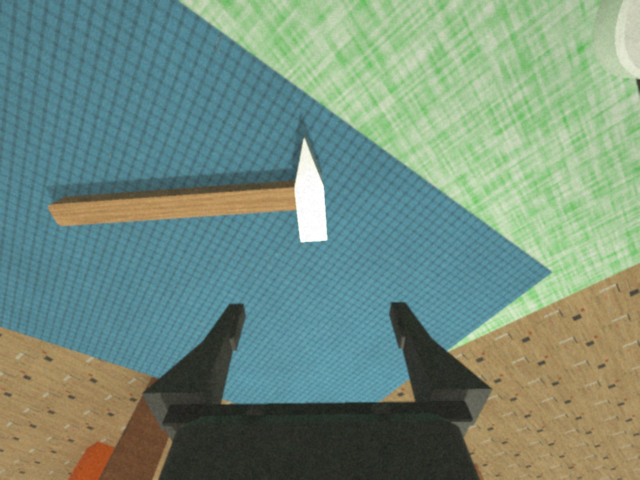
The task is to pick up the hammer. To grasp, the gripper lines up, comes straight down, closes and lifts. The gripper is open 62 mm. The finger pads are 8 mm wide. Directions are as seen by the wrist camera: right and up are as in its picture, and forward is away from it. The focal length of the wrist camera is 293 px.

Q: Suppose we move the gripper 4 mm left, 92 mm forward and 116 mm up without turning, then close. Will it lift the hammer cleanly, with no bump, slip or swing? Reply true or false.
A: false

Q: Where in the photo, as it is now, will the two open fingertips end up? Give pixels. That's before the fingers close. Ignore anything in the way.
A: [271, 123] and [354, 123]

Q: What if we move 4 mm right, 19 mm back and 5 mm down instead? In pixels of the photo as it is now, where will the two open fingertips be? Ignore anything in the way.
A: [243, 336] and [414, 334]

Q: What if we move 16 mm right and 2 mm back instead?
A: [281, 310] and [428, 308]

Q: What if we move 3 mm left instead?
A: [238, 309] and [382, 307]

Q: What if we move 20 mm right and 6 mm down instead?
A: [292, 323] and [436, 321]
